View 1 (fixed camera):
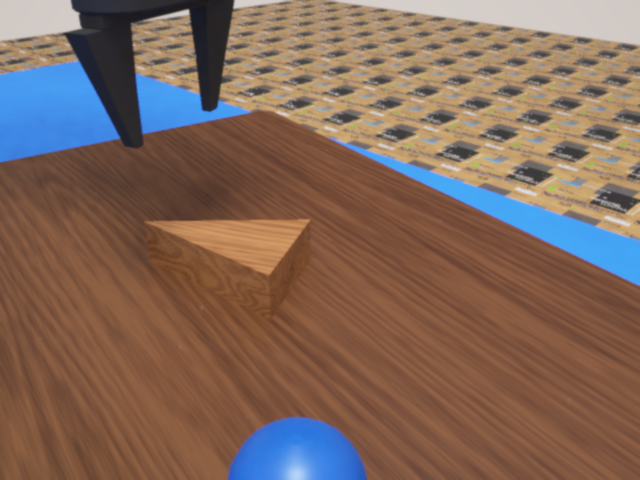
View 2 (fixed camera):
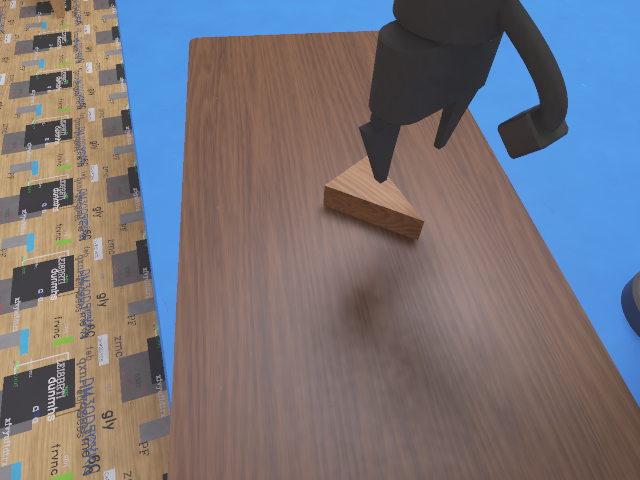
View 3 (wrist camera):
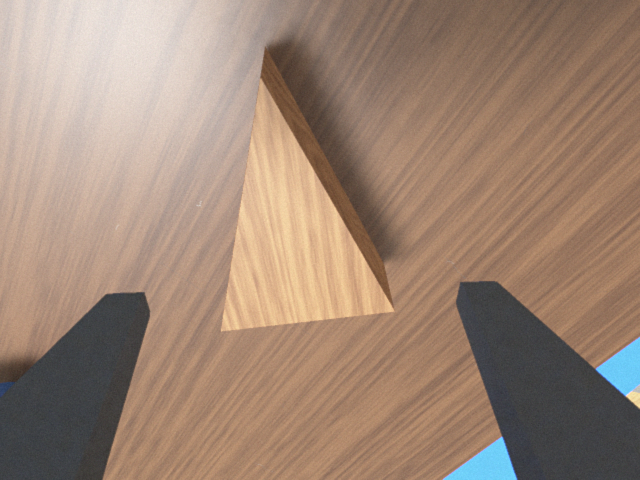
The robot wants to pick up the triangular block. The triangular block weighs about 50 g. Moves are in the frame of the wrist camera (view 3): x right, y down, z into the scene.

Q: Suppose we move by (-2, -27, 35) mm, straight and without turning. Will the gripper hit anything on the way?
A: No
